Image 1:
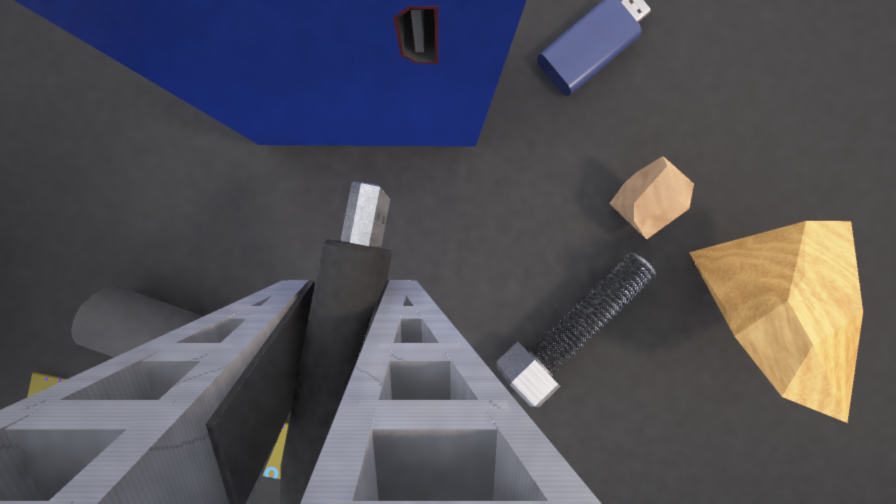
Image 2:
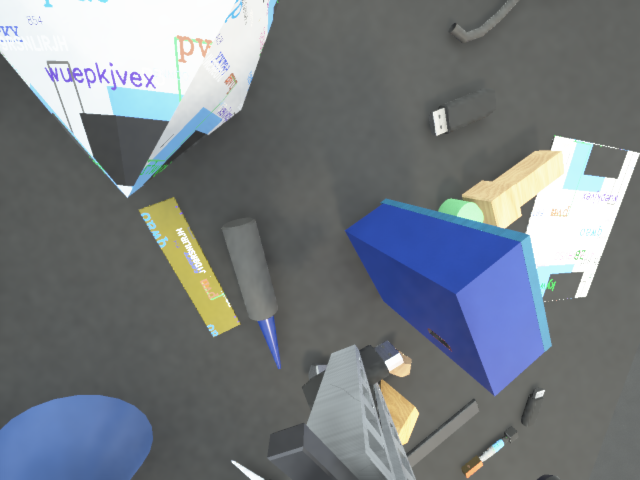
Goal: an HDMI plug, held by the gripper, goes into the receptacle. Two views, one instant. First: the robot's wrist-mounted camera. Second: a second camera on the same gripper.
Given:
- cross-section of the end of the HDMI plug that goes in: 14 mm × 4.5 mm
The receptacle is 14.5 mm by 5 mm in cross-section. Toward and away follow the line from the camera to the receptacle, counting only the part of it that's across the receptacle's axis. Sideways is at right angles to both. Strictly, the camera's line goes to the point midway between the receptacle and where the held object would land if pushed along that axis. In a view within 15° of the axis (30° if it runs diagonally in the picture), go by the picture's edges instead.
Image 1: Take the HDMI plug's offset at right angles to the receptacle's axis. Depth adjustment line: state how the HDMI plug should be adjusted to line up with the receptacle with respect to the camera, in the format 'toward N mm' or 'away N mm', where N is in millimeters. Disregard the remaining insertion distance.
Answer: toward 5.7 mm

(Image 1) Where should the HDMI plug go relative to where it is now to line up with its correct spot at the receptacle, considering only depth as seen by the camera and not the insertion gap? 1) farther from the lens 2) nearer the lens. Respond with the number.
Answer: 2

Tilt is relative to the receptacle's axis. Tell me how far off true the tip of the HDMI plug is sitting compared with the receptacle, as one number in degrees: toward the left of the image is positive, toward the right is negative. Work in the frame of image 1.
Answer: -11°

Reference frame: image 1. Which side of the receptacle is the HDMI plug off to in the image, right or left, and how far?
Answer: Left, 7.0 mm
